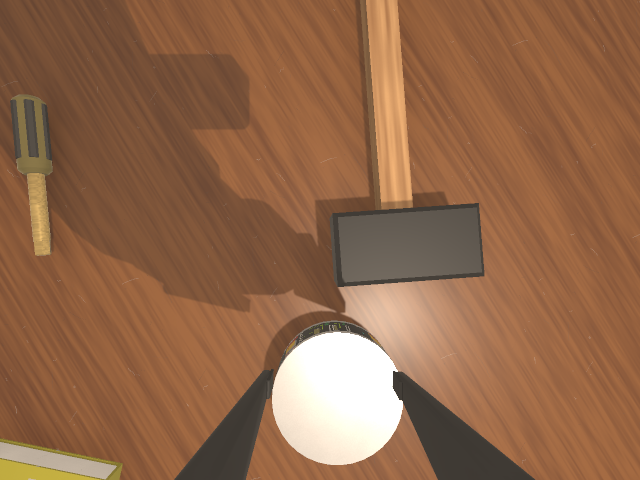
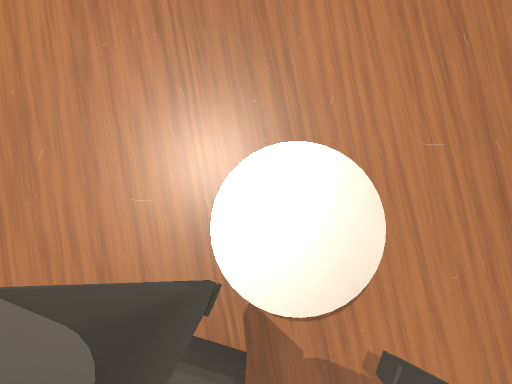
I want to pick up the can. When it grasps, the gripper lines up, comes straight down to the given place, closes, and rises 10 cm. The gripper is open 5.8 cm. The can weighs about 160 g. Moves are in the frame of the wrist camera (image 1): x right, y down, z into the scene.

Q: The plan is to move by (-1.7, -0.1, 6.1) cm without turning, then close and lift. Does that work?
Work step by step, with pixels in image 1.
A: Open fingertips: (260, 337) and (347, 339)
Their height above the table: 2.7 cm
Way in: a finger hits the can at (349, 336).
Answer: No.

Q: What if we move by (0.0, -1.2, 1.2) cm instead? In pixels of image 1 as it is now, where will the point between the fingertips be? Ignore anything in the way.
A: (332, 345)

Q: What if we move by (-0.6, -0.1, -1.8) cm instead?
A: (320, 391)
